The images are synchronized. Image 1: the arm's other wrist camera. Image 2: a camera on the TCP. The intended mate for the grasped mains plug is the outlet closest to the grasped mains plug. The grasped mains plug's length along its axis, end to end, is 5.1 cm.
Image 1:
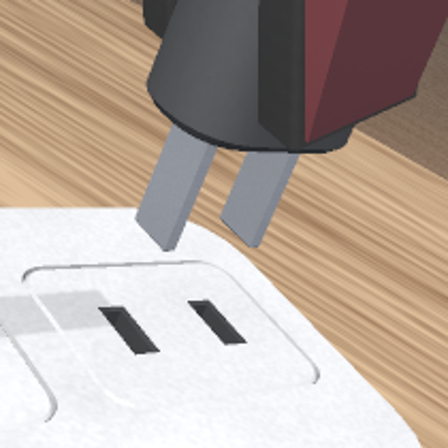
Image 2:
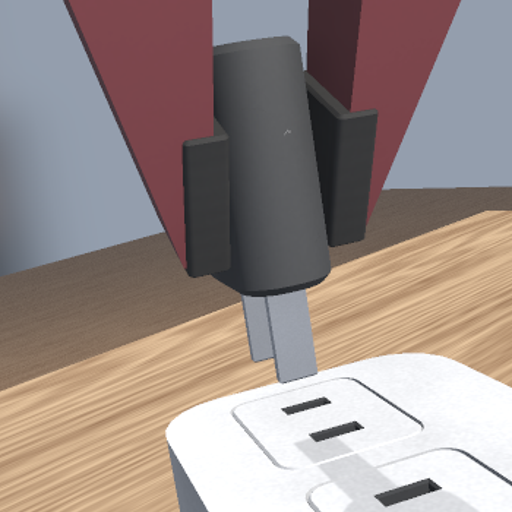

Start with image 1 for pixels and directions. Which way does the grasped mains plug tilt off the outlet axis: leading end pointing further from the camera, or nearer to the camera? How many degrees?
0°
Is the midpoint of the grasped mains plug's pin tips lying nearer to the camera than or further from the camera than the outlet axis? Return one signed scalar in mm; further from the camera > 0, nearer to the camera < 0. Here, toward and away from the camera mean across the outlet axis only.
4.6
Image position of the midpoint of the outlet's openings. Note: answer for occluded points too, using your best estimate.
[174, 325]
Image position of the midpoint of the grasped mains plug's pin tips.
[196, 235]
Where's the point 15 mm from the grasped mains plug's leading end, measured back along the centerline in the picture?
[245, 122]
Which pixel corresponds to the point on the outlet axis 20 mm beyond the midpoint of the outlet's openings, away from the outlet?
[238, 175]
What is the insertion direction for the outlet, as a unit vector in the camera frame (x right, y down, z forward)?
[-0.37, 0.88, 0.31]
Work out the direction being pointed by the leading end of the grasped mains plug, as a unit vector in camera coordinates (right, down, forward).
[-0.37, 0.88, 0.31]
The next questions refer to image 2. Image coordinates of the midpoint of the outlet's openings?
[320, 417]
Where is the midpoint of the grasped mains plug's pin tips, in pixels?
[283, 368]
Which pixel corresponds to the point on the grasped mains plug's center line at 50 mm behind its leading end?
[235, 57]
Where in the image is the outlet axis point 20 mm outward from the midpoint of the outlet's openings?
[303, 301]
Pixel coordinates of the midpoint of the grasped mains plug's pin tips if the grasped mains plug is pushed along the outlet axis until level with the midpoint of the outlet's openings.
[291, 420]
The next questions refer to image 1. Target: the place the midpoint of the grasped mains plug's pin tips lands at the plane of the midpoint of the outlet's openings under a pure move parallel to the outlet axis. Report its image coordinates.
[169, 301]
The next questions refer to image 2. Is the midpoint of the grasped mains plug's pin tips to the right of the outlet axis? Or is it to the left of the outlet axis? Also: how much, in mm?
left, 4.8 mm
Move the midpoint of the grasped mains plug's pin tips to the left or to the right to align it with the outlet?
right
